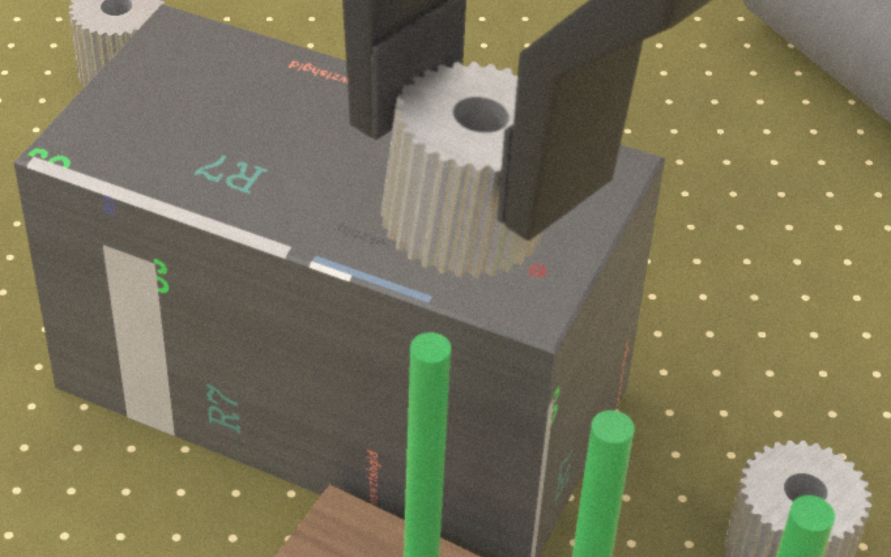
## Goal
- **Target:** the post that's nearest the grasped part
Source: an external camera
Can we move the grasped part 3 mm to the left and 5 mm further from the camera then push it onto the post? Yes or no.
No. That move goes the wrong way. Swing the grasped part's top 5° to the left, pivoting on its leading end. Shift the grasped part 3 mm to the left and 5 mm nearer to the camera. Then push it straight on.
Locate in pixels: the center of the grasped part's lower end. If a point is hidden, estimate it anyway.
(461, 220)
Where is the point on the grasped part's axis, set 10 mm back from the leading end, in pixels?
(471, 165)
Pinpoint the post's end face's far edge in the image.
(431, 332)
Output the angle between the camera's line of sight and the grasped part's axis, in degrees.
48°
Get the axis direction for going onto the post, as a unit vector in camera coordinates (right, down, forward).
[0.03, 0.70, 0.71]
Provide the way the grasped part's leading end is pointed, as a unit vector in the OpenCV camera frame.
[-0.07, 0.71, 0.70]
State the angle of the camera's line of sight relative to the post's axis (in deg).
42°
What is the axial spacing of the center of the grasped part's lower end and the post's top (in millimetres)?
20 mm
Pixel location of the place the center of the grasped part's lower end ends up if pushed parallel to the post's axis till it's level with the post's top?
(455, 322)
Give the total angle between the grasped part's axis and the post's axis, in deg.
6°
